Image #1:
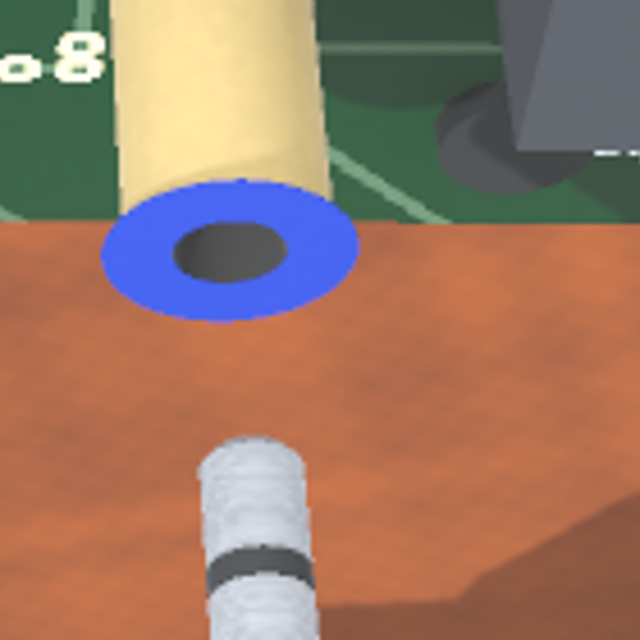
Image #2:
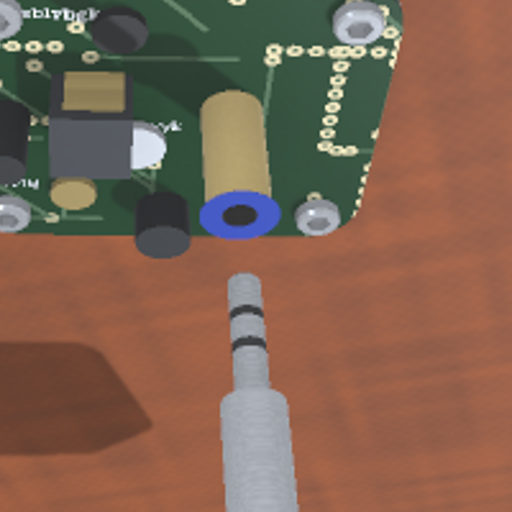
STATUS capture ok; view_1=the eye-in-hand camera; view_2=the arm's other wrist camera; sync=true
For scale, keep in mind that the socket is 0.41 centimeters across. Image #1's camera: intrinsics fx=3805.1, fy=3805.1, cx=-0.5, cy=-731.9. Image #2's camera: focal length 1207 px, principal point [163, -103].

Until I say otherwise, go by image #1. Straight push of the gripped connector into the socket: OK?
Yes. It's lined up and straight, so push it straight in.
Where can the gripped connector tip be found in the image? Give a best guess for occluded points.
[250, 454]
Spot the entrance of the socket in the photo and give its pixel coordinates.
[229, 251]
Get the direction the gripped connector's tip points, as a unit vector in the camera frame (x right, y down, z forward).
[-0.02, -0.69, 0.72]
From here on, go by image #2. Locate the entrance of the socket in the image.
[239, 215]
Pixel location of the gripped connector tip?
[243, 278]
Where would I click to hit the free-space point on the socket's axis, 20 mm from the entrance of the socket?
[253, 385]
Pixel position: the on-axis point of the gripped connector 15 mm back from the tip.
[254, 414]
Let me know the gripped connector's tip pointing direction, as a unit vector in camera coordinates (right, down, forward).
[-0.02, -0.63, 0.77]
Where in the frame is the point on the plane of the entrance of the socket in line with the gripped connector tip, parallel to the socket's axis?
[238, 216]
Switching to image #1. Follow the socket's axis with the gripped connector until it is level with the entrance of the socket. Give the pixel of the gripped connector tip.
[234, 248]
